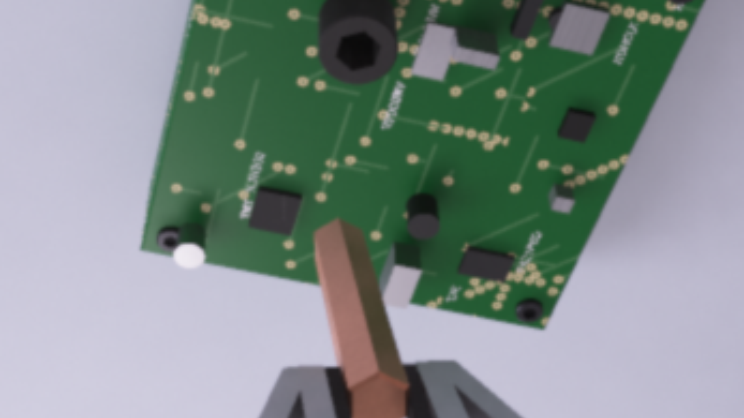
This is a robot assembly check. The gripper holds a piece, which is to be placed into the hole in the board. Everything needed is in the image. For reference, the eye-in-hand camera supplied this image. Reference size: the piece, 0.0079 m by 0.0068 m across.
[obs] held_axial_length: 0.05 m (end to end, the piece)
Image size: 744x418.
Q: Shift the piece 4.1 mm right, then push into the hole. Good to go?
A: No. Tilt the piece's back end 5° left and 17° away from the camera, pivoting on its tip. Roll it 14° clockwise, as seen from its back end. Then make that move, and guide it straight in.
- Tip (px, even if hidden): (338, 242)
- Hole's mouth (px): (358, 51)
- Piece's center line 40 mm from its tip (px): (369, 366)
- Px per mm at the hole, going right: 5.8
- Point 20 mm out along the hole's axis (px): (361, 115)
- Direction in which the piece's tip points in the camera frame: [-0.05, -0.41, 0.91]
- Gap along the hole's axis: 53.2 mm
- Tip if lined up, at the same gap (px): (366, 241)
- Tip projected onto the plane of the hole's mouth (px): (334, 51)
